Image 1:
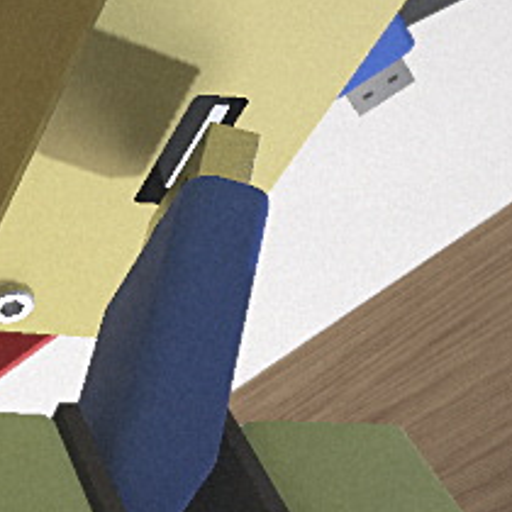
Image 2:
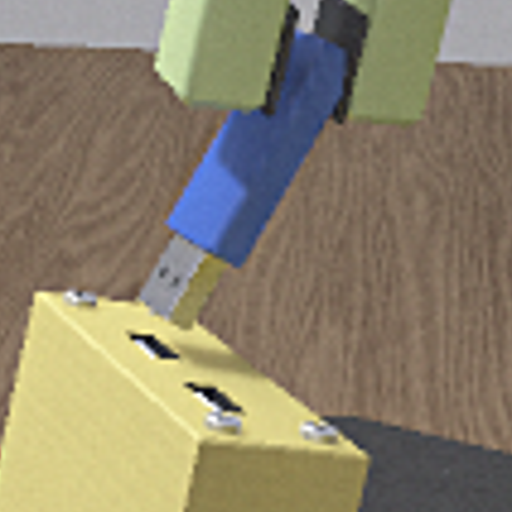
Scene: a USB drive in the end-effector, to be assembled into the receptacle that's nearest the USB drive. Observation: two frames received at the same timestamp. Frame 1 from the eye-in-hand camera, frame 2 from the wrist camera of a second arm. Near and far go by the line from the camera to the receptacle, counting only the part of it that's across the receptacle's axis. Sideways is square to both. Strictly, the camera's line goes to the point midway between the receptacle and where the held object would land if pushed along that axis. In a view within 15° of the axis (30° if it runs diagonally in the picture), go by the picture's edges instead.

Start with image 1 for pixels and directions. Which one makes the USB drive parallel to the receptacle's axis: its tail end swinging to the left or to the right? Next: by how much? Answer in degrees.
right, 16.1°

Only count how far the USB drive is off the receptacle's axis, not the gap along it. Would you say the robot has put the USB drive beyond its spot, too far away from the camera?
No

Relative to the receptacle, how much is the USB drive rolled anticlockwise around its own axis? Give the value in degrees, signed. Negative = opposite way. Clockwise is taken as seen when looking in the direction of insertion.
0.6

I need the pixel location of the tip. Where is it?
(202, 179)

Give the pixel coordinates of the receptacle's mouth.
(188, 152)

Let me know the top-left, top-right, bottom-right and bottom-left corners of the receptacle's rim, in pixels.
(195, 93), (251, 97), (182, 206), (131, 202)

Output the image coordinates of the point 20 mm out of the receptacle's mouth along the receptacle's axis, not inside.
(234, 297)

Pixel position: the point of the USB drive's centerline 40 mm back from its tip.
(123, 485)

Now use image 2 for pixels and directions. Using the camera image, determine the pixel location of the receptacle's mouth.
(153, 346)

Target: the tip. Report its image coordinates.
(162, 316)

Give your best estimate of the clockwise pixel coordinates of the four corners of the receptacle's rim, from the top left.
(123, 332), (153, 335), (183, 360), (152, 356)

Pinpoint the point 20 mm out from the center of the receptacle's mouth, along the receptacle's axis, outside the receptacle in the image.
(181, 218)

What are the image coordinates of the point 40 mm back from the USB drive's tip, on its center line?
(295, 87)

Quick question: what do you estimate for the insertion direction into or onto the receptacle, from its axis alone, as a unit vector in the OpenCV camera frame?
[-0.22, 0.97, 0.05]

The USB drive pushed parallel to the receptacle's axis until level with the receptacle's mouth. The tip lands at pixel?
(155, 347)

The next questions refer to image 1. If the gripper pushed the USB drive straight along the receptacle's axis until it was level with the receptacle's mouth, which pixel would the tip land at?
(191, 146)
